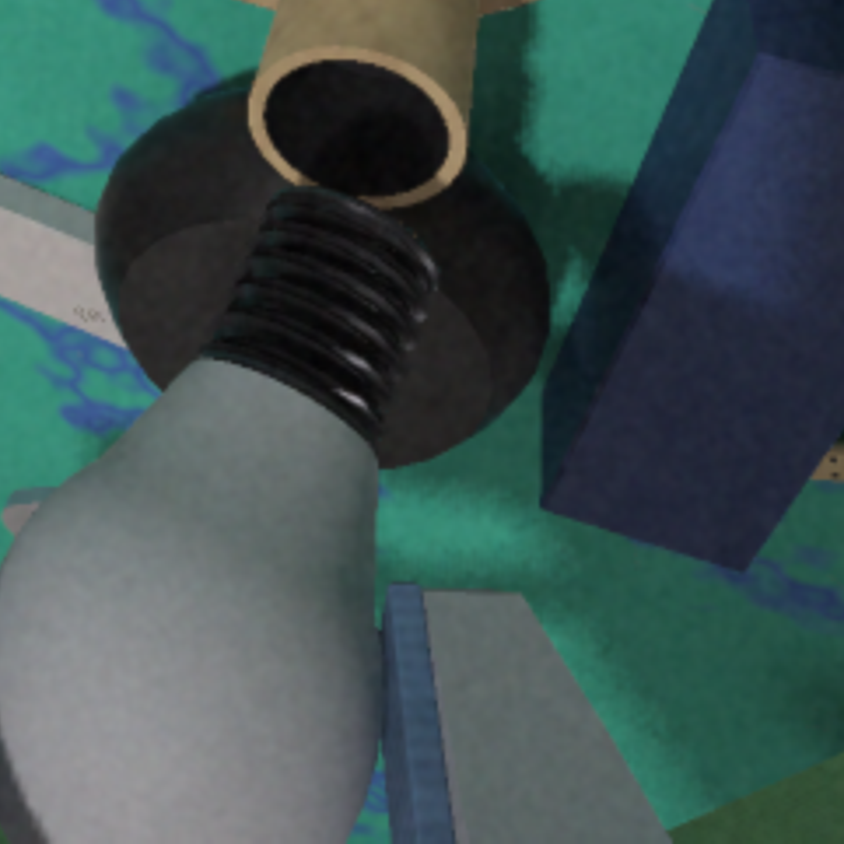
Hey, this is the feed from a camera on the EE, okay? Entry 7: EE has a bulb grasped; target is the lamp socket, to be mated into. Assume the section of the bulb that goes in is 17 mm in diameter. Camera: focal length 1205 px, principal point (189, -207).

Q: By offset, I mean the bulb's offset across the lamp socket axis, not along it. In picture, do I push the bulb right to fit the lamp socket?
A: No
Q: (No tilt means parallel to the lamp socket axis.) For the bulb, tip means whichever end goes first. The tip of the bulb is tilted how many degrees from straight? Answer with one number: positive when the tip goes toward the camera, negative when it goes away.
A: +15°
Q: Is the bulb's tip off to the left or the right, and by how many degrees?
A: The right, 11°
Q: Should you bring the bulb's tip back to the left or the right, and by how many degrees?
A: The left, 11°
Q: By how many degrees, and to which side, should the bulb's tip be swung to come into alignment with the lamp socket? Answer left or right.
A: 11 degrees, left
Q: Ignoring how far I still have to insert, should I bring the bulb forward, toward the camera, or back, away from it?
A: I should bring it forward.
